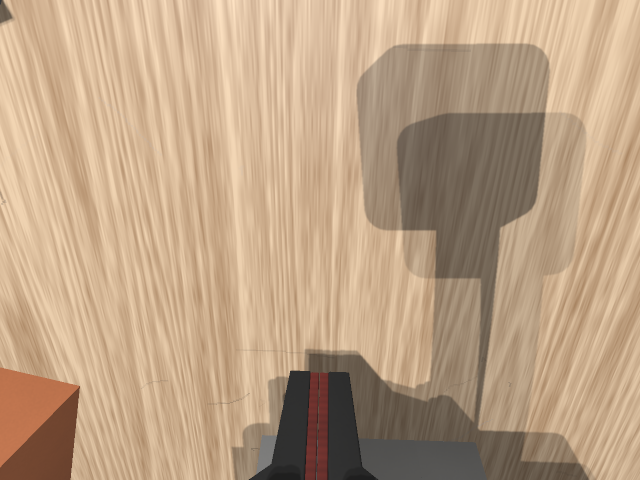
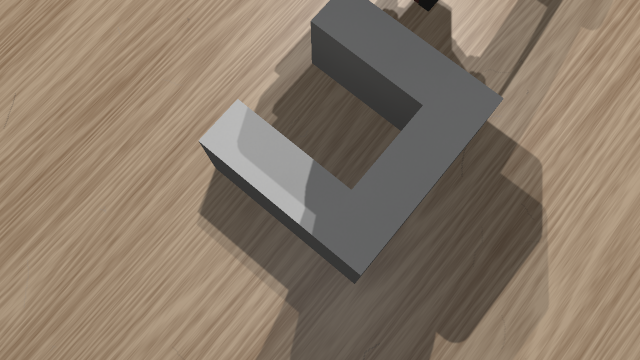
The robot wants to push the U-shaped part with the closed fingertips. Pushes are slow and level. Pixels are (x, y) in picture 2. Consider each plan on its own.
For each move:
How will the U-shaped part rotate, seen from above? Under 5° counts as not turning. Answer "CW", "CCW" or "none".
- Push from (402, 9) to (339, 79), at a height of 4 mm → CCW
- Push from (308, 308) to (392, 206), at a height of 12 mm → CCW
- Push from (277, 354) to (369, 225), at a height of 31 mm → CCW
